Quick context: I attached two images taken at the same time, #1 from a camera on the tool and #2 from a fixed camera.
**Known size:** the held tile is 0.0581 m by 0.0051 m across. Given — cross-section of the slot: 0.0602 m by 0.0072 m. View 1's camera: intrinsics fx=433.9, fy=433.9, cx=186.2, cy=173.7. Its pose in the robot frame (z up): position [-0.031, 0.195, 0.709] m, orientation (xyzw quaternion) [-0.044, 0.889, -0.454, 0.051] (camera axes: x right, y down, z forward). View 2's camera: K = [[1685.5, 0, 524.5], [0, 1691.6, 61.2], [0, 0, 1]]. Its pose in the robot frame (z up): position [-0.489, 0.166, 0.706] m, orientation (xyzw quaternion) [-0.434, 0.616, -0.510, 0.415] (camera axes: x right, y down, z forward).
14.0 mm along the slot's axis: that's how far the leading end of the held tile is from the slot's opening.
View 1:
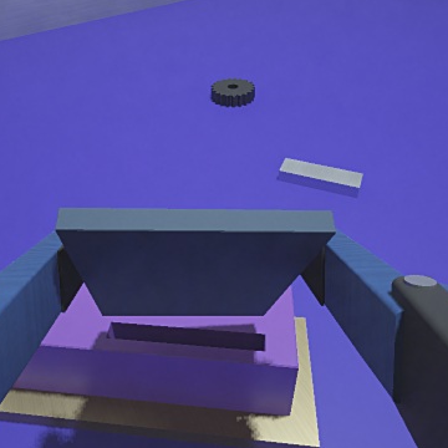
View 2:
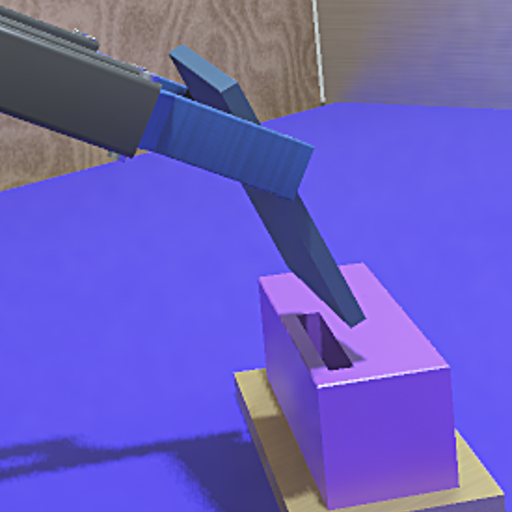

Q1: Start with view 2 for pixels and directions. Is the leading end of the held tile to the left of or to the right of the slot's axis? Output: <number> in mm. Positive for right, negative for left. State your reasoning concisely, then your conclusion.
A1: Lower end at [325, 292], slot at [323, 339]
Gap along the axis ≈ 14.0 mm
Pushed straight in, it lands at [329, 338]
Its miss has a component of 5.9 px right
Scale that way ≈ 3.44 px/mm
Offset = 5.9 / 3.44 = 1.7 mm
Answer: +1.7
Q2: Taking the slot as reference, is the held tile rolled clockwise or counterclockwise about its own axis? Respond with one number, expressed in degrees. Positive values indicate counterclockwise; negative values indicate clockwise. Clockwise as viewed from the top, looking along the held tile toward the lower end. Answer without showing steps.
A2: +8
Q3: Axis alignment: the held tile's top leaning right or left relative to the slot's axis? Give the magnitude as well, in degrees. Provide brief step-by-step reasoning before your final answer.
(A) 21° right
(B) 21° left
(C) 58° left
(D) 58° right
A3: Lower end at [325, 292]
50 mm back along its center line: [247, 150]
If it were straight, that would be at [310, 123]
The difference has a component of 64.9 px left
At about 3.55 px/mm, that's 64.9 / 3.55 = 18.3 mm
Its top leans asin(18.3 / 50) = 21° that way, so its lower end points right
Answer: B
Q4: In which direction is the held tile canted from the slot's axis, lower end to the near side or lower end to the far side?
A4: Far side
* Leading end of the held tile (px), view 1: [183, 309]
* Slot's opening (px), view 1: [185, 336]
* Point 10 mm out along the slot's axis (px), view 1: [183, 319]
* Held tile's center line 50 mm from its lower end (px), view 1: [190, 263]
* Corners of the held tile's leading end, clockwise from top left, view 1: [103, 301], [262, 302], [263, 316], [102, 316]
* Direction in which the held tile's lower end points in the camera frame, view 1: [-0.04, 0.51, 0.86]
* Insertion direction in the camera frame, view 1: [0.05, 0.81, 0.58]
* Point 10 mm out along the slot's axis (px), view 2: [320, 306]
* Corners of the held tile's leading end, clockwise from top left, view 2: [288, 268], [302, 259], [366, 318], [351, 329]
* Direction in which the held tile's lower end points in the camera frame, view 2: [0.40, 0.84, 0.36]
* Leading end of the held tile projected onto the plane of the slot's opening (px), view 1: [185, 332]
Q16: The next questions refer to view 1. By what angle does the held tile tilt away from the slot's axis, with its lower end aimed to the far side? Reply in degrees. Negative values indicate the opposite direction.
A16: +24
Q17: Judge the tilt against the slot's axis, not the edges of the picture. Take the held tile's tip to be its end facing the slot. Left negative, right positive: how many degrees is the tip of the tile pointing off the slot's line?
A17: -3°
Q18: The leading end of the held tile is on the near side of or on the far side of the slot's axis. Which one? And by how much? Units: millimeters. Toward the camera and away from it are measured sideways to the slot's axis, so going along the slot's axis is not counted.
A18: Far side, 1.7 mm
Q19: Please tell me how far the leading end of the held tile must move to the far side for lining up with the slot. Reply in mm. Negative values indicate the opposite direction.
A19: -1.7
